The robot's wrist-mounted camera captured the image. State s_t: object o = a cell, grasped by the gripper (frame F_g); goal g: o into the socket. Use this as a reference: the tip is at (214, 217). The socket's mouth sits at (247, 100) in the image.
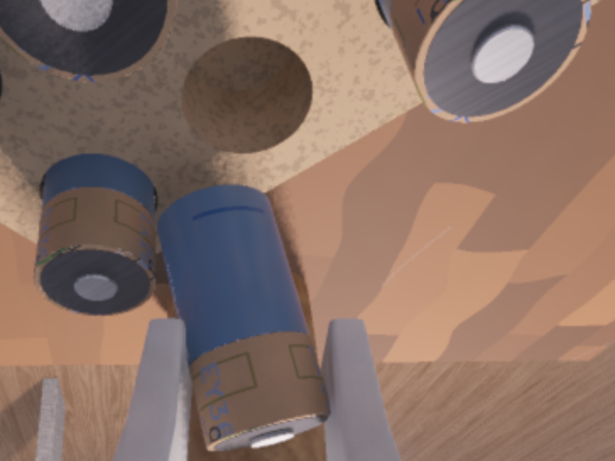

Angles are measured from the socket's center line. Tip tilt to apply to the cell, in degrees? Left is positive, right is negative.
-7°
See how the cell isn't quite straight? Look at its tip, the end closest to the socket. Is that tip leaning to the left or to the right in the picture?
Left
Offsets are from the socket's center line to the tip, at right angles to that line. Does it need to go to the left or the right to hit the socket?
right
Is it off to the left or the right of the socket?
left
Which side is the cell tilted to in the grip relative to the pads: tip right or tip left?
left
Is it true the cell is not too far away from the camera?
No
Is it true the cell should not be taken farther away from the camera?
Yes
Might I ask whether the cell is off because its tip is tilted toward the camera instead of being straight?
Yes
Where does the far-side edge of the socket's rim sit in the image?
(252, 153)
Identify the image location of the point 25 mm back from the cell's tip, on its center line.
(240, 319)
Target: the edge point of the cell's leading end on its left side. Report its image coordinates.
(157, 231)
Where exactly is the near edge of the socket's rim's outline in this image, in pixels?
(242, 36)
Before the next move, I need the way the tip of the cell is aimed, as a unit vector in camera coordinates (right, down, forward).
[-0.25, -0.92, 0.30]
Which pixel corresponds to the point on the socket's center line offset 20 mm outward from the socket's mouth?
(258, 166)
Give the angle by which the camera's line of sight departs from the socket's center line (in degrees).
36
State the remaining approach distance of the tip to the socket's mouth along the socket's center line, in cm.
1.5 cm
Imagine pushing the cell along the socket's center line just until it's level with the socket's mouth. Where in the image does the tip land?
(209, 171)
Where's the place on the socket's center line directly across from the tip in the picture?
(255, 148)
